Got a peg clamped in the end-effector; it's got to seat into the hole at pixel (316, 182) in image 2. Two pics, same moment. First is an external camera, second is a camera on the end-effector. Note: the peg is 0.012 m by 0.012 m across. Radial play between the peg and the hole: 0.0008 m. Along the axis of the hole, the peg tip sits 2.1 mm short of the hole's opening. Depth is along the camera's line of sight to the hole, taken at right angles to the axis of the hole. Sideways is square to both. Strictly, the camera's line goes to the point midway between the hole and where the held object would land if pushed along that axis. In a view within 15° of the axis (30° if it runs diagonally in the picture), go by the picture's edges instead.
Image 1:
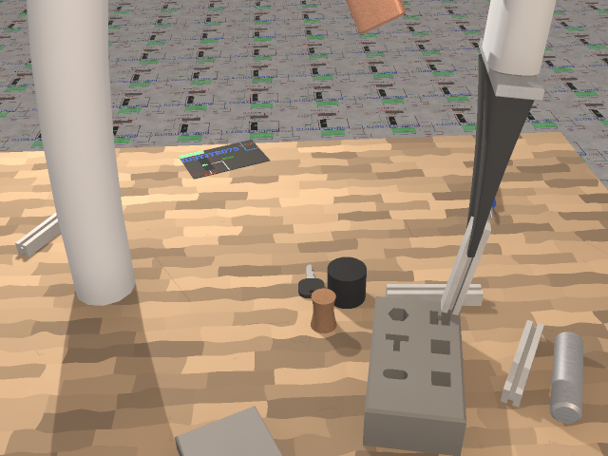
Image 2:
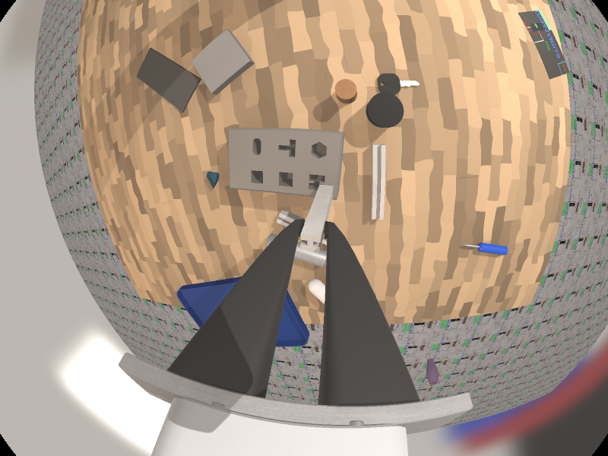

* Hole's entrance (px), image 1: [439, 318]
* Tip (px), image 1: [449, 307]
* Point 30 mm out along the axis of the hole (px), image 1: [444, 284]
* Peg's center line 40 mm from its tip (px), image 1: [465, 264]
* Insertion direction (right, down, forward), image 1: [0.02, 0.82, 0.58]
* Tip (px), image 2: [326, 191]
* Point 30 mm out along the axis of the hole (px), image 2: [310, 191]
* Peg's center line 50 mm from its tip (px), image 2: [316, 222]
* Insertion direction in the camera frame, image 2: [0.20, -0.42, 0.89]
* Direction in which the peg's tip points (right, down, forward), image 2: [0.21, -0.56, 0.80]
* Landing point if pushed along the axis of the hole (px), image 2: [326, 190]
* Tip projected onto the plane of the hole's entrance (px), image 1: [449, 310]
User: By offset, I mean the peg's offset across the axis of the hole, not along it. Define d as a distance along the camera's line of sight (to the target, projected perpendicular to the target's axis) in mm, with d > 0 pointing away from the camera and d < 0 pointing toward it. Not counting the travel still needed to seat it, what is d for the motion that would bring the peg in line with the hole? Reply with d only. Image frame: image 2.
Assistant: -2.5
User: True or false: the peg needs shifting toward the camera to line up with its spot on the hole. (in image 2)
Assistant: True
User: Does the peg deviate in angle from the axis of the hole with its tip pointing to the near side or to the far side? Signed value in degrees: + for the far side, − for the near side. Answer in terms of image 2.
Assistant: -9
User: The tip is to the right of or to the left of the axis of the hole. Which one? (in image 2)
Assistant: Right
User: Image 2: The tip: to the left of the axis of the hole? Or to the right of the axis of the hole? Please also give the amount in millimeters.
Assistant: Right, 10.9 mm
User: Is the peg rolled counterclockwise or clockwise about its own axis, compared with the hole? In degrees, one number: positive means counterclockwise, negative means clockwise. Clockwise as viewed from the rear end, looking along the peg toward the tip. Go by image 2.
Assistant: 0
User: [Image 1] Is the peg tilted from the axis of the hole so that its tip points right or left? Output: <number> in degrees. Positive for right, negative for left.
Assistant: -9
